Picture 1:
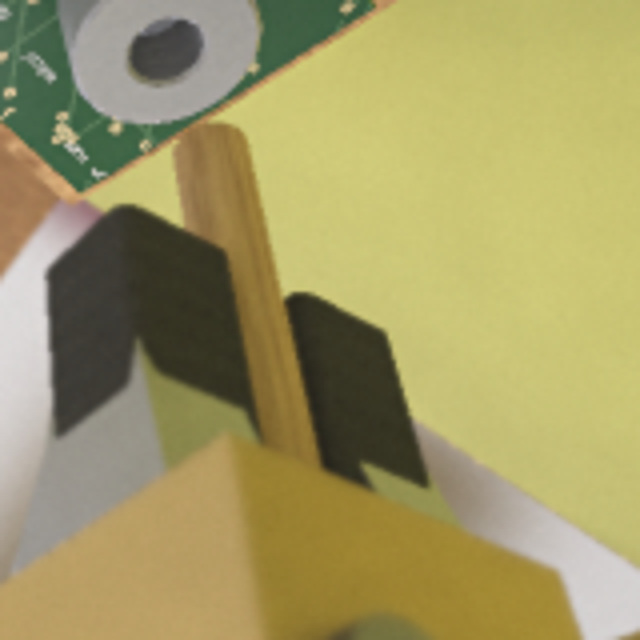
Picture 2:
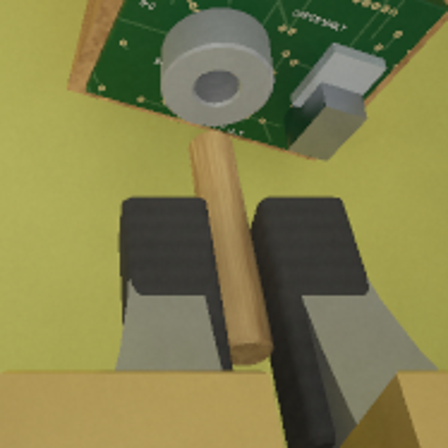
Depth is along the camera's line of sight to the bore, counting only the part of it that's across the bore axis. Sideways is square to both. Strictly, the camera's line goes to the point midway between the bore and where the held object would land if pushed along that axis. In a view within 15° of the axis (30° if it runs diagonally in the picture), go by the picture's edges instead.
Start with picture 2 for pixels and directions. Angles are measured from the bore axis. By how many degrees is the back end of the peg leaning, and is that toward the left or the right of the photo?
5°, toward the right.
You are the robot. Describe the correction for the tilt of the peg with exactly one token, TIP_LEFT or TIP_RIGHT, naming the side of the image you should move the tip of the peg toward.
TIP_RIGHT
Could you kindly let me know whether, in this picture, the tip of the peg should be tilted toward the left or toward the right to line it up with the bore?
The tip should be tilted toward the right.
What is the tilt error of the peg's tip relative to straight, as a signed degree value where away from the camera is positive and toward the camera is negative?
+3°
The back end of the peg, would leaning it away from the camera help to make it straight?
Yes
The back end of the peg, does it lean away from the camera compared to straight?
No
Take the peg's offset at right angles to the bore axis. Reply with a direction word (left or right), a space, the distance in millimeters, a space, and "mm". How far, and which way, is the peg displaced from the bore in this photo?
left 1.2 mm
